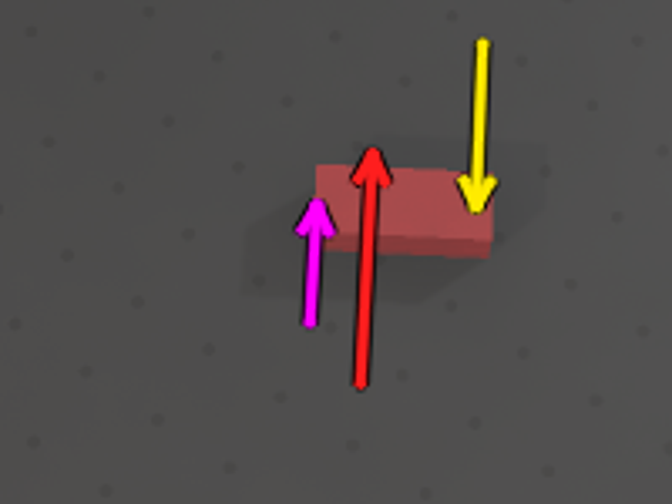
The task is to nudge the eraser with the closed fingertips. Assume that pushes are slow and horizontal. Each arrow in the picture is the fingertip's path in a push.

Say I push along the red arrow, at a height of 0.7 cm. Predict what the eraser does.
It slides, and turns clockwise by about 55° (seen from above).
